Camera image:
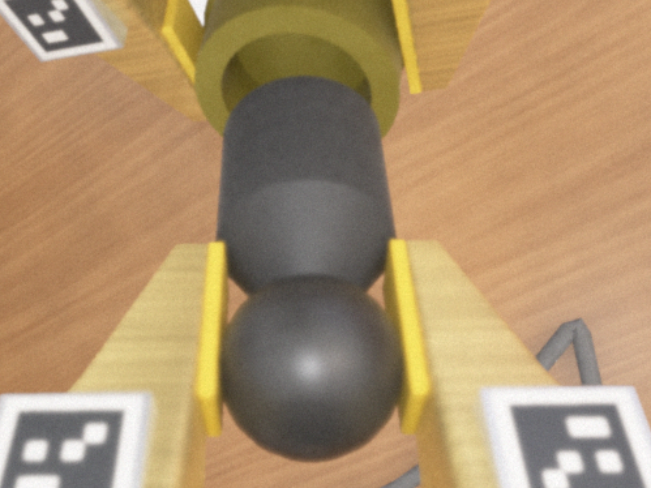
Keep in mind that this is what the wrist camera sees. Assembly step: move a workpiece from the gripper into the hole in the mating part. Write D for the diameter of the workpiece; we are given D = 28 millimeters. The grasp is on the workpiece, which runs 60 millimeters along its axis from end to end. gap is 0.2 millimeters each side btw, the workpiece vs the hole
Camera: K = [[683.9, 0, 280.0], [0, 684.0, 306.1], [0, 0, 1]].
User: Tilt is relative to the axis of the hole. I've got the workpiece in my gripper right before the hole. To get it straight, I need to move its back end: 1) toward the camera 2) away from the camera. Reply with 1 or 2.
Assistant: 2

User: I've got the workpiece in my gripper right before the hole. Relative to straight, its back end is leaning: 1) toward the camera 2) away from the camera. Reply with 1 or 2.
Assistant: 1

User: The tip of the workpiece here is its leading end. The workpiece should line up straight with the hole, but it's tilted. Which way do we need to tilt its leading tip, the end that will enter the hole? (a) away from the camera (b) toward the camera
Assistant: b

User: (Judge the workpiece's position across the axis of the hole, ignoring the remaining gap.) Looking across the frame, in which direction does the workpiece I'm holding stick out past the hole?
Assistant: To the right.

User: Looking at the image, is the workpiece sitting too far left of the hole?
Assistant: No

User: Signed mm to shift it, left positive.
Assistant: 2 mm

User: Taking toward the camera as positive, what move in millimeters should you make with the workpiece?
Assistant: -1 mm

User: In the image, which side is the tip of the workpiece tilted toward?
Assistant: Left

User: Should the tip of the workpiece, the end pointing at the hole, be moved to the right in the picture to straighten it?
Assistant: Yes
